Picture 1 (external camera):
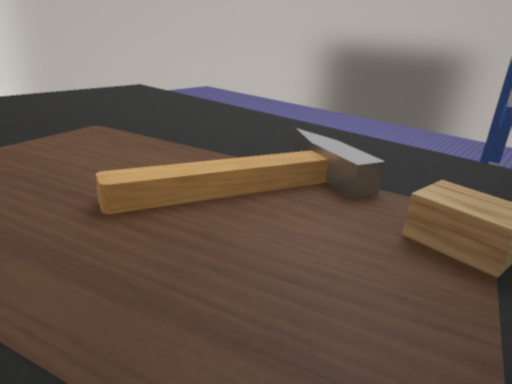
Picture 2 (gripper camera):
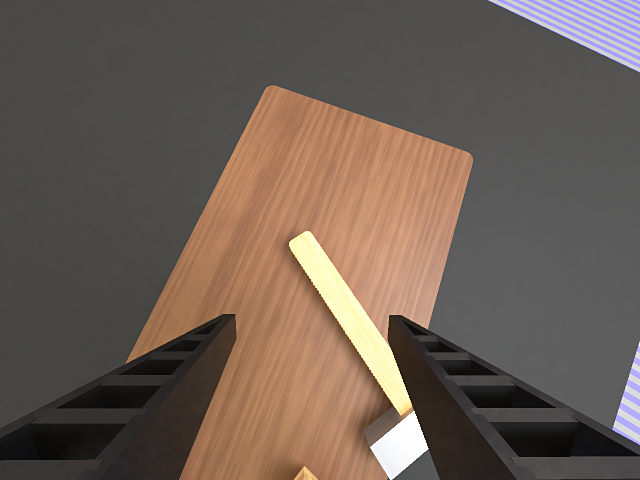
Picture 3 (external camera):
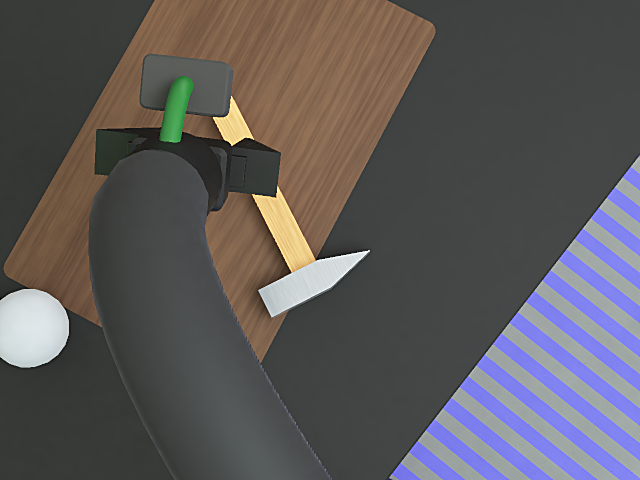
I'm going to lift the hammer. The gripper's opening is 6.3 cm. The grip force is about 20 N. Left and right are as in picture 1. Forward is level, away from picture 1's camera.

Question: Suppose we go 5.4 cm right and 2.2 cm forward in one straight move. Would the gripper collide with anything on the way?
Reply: No
